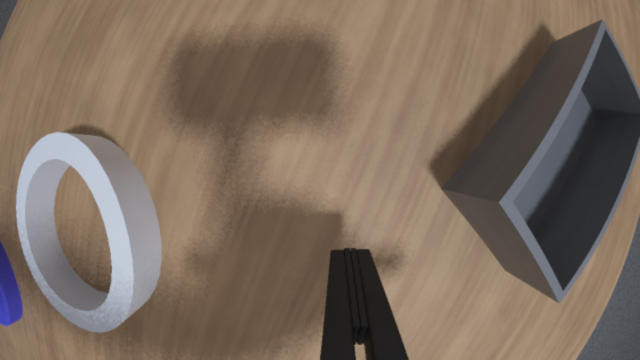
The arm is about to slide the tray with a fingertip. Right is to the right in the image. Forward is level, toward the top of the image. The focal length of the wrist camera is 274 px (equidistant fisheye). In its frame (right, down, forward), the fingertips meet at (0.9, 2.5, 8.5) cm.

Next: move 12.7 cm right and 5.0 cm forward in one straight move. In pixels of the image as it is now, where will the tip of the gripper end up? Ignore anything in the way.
(597, 129)

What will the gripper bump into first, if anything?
The tray

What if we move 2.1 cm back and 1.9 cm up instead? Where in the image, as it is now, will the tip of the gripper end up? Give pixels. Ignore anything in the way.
(353, 346)

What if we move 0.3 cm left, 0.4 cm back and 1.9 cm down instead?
(334, 251)

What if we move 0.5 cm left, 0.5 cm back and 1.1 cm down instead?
(332, 261)

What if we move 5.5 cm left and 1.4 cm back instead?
(192, 288)

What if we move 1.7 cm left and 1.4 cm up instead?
(292, 275)
